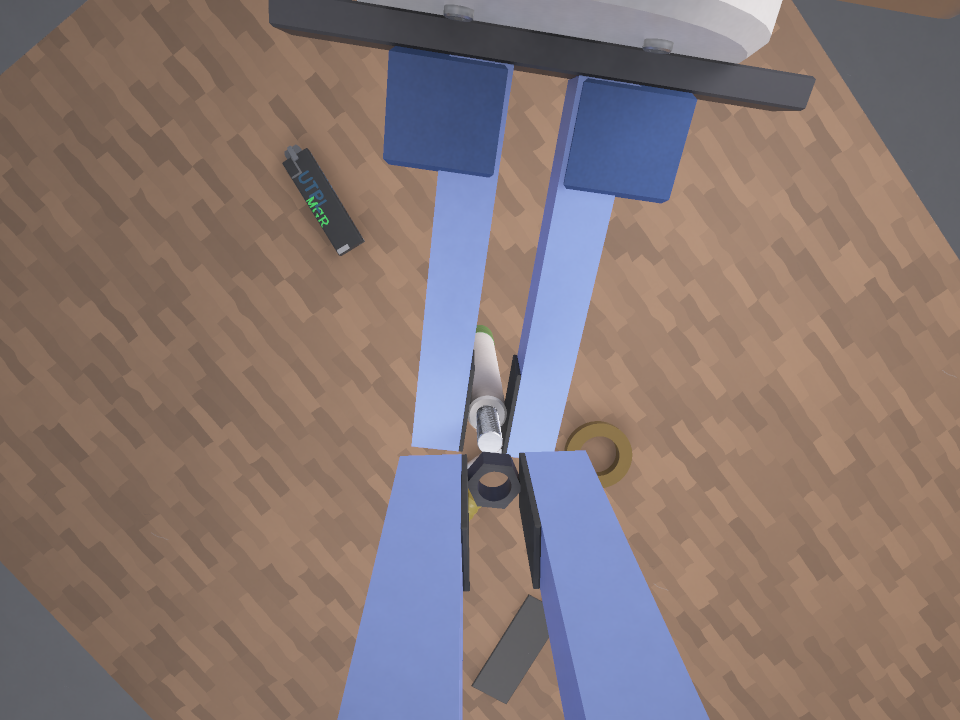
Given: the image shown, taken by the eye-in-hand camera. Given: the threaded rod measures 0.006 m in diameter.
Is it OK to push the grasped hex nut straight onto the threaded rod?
Yes. It's lined up and straight, so guide it straight on.

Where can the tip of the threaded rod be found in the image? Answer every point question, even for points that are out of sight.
(490, 443)

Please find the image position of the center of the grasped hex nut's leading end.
(493, 472)

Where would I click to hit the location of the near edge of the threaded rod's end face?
(488, 431)

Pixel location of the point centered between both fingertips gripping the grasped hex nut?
(493, 479)

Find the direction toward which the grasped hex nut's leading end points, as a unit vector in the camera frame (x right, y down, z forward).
[-0.03, -0.32, 0.95]

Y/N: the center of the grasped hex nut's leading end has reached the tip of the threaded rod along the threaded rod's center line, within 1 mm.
No

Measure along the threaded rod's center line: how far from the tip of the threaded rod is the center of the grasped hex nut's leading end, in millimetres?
12.9 mm

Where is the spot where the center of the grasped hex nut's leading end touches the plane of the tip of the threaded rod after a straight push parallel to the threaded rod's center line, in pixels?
(490, 443)

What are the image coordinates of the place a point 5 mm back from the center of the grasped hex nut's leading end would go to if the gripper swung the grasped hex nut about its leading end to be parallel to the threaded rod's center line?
(494, 486)

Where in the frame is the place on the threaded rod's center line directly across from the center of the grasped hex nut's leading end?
(493, 472)
